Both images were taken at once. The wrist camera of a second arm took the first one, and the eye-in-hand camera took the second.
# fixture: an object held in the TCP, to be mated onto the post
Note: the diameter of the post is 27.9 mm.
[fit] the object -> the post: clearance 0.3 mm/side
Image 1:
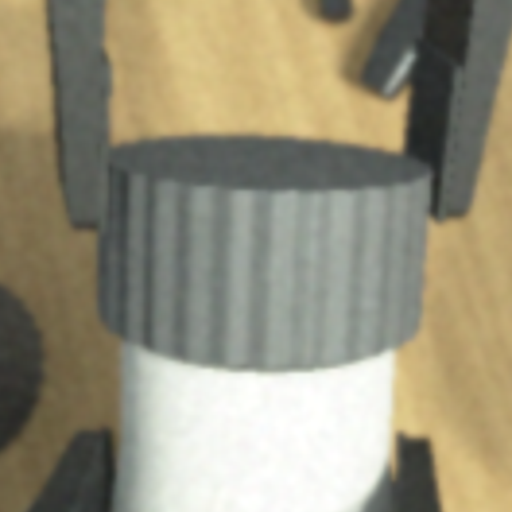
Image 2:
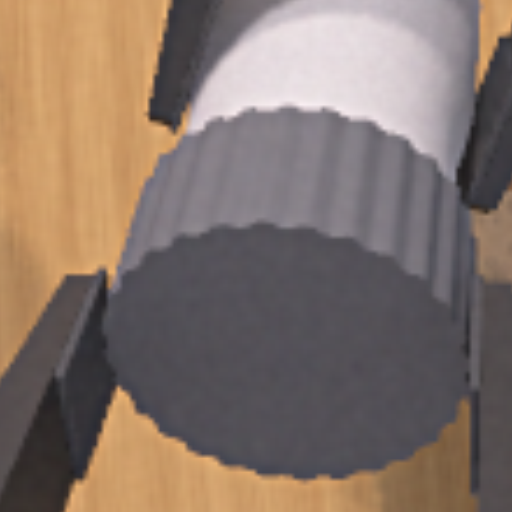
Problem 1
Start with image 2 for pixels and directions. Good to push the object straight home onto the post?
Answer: Yes. It's lined up and straight, so guide it straight on.
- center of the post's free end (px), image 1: (258, 330)
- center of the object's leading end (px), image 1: (259, 315)
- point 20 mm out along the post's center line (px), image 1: (265, 136)
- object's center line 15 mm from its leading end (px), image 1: (265, 169)
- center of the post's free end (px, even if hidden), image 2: (307, 231)
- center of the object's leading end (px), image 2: (305, 242)
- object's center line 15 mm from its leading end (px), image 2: (285, 353)
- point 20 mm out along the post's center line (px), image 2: (282, 381)
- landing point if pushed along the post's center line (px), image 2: (307, 231)
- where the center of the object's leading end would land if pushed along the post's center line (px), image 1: (258, 330)
